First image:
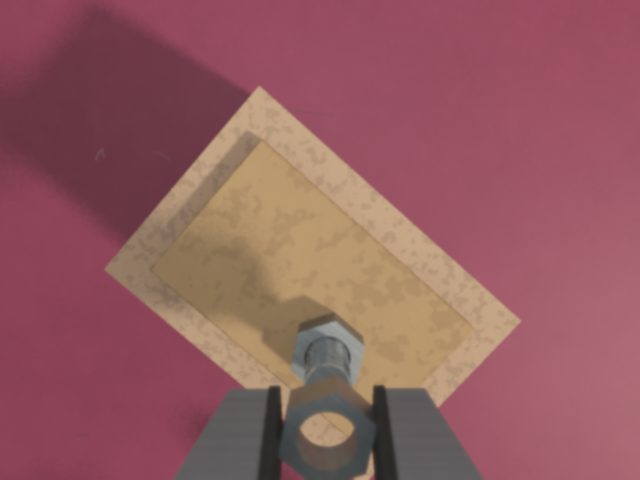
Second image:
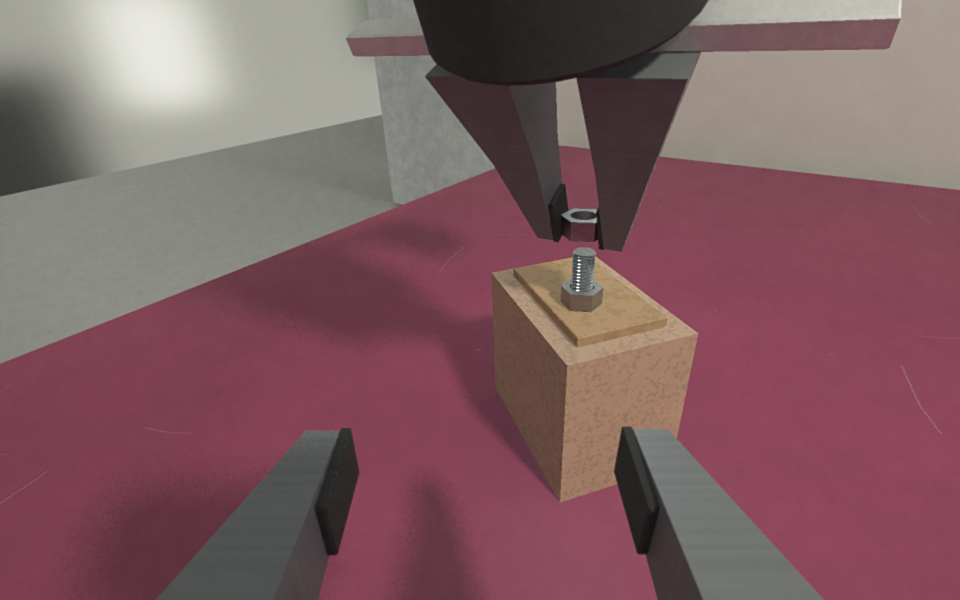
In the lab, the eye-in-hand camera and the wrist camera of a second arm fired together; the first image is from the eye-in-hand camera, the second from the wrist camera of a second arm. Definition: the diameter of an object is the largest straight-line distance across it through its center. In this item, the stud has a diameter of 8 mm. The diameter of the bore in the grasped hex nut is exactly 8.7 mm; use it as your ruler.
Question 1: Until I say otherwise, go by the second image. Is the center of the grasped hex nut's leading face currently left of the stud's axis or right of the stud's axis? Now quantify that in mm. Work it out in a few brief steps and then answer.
Leading end at (582,234), stud at (584,251)
Gap along the axis ≈ 7.0 mm
Pushed straight on, it lands at (581,254)
Its miss has a component of 2.7 px left
Scale that way ≈ 3.0 px/mm
Offset = 2.7 / 3.0 = 0.9 mm
So: left, 0.9 mm
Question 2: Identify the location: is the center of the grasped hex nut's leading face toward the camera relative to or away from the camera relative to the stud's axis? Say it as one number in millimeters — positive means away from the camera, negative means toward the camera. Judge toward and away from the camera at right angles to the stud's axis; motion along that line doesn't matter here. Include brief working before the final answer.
The second image: leading end at (582,234), stud at (584,251)
The first image: leading end at (327,419), stud at (327,386)
Let g be the gap along the axis, d the offset away from the second image's camera, and s the offset to the right in the second image
s ≈ -0.9 mm
In the second image it looks 5.4 mm out along the axis: 0.91 g + 0.4 d = 5.4
In the first image it looks 4.9 mm out along the axis: 0.38 g - 0.88 d - 0.28 s = 4.9
Solving: g = 6.9 mm, d = -2.3 mm
So: -2.3
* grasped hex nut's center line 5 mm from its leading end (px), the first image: (327,435)
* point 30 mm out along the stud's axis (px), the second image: (590,163)
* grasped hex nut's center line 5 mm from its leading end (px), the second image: (583,220)
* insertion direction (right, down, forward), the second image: [0.04, 0.87, 0.49]
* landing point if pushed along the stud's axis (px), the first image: (326,400)
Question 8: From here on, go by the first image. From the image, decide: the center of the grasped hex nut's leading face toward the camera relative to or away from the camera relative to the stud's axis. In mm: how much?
away, 2.5 mm
